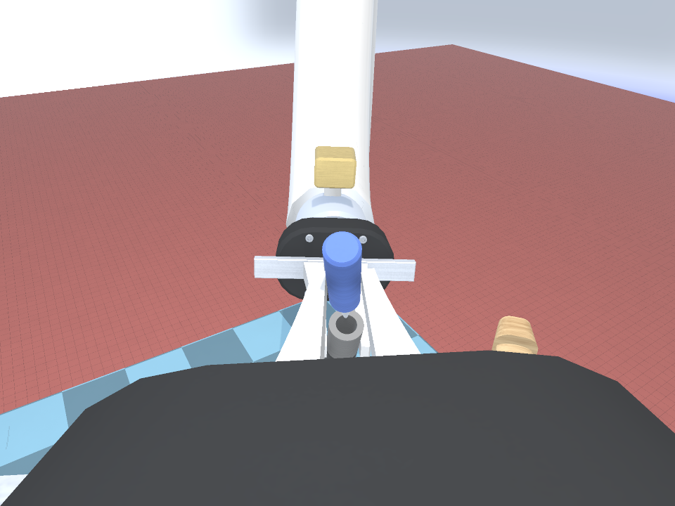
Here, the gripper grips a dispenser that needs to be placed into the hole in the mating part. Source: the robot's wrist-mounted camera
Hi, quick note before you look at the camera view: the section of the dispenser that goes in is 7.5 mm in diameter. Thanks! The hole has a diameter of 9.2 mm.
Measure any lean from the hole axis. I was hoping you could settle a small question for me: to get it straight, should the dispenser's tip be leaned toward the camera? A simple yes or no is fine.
Yes
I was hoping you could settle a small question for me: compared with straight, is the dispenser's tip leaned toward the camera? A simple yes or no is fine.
No
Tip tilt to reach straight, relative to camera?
10° toward the camera.
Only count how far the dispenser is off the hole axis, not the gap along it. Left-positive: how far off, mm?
1.0 mm
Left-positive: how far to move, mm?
-1.0 mm
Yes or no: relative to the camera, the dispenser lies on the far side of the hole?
No
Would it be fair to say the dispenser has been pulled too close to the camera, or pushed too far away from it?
pulled
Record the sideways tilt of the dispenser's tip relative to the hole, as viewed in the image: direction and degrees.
Right, 4°
